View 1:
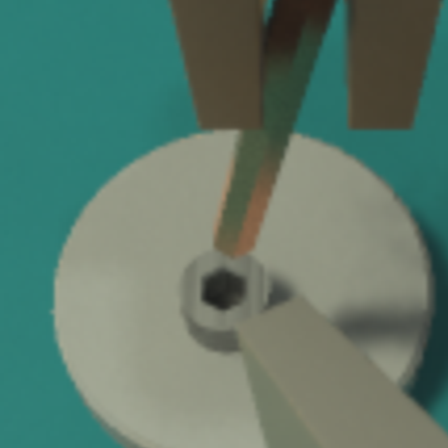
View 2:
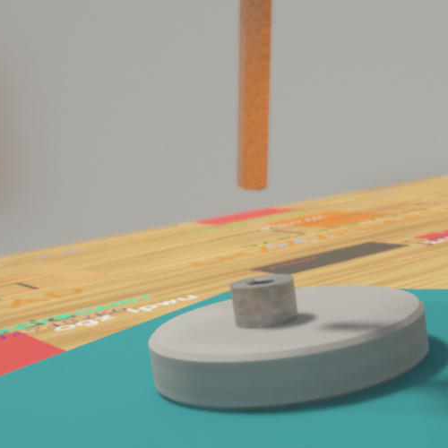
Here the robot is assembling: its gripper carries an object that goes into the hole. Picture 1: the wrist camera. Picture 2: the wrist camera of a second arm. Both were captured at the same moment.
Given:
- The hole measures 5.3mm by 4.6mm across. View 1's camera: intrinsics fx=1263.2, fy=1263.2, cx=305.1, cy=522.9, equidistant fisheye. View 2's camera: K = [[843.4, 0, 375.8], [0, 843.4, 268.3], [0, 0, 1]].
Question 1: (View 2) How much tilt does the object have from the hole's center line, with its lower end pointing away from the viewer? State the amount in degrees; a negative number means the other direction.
7

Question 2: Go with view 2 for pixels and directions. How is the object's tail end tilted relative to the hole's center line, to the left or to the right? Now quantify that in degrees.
Right, 9 degrees

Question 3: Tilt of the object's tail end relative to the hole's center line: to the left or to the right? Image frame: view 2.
Right

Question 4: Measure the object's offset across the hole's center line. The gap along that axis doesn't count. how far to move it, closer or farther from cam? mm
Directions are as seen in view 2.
farther, 2.8 mm

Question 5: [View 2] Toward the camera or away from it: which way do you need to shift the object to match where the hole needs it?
Away

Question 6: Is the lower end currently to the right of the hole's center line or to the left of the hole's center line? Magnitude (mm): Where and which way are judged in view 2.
Right, 0.4 mm

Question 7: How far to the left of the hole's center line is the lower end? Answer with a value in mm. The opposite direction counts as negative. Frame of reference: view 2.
-0.4

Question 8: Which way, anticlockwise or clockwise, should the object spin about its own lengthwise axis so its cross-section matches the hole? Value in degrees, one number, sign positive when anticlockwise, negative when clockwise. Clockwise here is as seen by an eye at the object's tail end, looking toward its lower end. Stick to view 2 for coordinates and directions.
0
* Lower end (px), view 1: [233, 240]
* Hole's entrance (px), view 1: [223, 288]
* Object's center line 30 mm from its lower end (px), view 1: [281, 74]
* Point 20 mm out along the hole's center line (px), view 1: [210, 202]
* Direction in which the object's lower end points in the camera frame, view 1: [-0.18, 0.25, 0.95]
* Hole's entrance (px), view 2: [261, 280]
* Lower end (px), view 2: [251, 188]
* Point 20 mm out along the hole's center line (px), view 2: [245, 160]
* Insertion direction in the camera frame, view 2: [0.11, 0.98, 0.18]
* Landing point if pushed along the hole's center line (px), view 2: [264, 283]
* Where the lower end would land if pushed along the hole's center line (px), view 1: [241, 303]

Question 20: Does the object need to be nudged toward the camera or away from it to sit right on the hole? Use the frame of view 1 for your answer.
Away from it

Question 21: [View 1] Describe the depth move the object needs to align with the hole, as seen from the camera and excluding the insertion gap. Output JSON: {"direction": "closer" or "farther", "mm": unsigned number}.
{"direction": "farther", "mm": 2.3}
